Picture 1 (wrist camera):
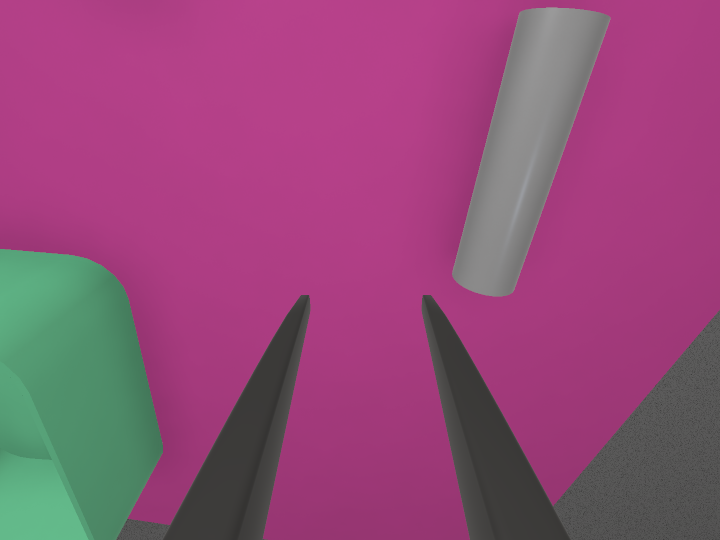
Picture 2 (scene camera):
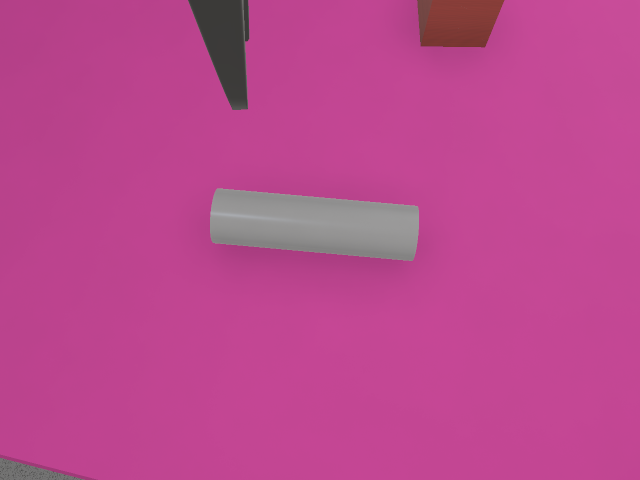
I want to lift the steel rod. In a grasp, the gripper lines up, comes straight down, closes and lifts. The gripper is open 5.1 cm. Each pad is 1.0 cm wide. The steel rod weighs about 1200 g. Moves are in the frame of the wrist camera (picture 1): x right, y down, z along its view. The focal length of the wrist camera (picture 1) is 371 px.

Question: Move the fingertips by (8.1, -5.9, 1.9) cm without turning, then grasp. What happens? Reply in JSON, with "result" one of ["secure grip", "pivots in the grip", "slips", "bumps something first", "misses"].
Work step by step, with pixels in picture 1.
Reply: Open fingertips: (474, 181) and (576, 181)
Their height above the table: 3.5 cm
Way in: clear.
The fingers overlap it by 0.3 cm from their tips.
They meet a corner or a slope.
That's too steep for friction to hold.
Answer: {"result": "slips"}
